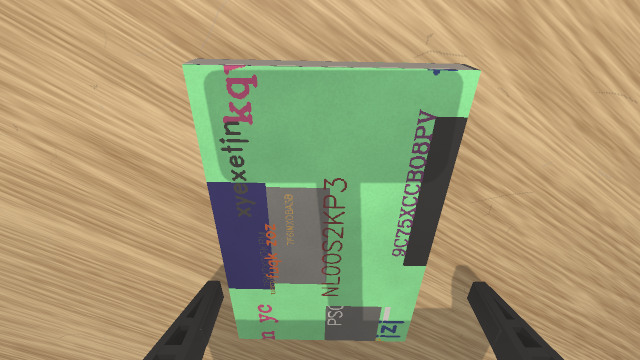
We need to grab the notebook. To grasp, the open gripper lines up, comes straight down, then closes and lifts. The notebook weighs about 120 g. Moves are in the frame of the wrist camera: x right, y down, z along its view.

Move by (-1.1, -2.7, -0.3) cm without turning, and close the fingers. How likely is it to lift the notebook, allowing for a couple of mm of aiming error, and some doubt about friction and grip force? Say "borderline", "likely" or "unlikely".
likely
